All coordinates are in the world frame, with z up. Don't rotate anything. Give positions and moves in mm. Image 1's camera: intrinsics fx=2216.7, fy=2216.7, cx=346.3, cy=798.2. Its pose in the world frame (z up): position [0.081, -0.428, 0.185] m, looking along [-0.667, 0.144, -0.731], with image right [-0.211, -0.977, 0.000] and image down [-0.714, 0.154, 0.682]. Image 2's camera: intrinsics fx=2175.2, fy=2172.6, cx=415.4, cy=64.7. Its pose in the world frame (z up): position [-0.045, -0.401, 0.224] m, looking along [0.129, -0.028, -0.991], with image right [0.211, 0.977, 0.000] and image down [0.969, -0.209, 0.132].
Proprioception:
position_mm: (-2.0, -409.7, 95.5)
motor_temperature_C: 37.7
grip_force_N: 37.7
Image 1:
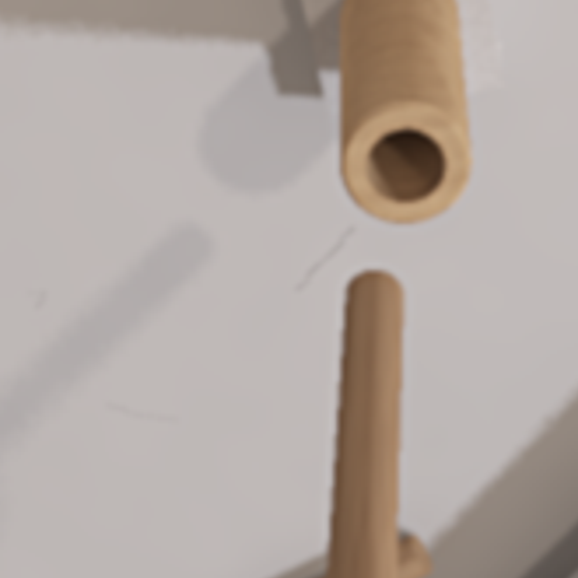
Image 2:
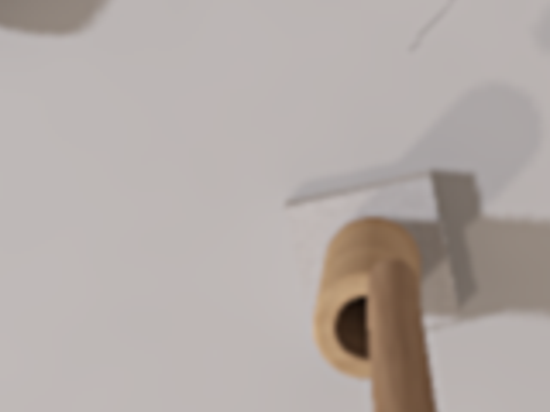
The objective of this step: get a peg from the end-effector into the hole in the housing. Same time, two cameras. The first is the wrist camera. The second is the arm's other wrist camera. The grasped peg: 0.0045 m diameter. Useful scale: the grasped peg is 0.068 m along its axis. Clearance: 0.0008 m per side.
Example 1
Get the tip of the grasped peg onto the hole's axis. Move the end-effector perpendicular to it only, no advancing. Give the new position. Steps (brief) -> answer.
Now at (-2.0, -409.7, 95.5)
Move by (5.4, -3.6, 0.0)
x: -2.0 + 5.4 = 3.4
y: -409.7 - 3.6 = -413.3
z: 95.5 + 0.0 = 95.5
So: (3.4, -413.3, 95.5)
